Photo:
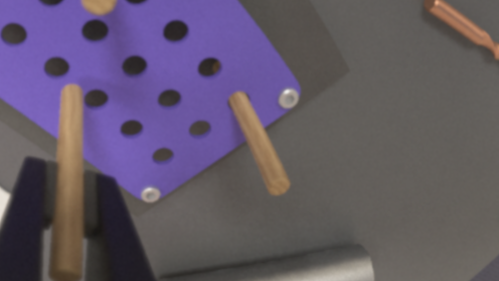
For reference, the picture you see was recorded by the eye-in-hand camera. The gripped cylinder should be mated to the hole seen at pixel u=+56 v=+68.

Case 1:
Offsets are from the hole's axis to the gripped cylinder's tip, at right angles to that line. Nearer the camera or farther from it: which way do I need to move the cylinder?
Nearer the camera.

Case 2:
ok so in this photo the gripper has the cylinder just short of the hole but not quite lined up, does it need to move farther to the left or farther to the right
farther to the left

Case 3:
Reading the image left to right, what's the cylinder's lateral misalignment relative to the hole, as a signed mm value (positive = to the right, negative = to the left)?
+5 mm
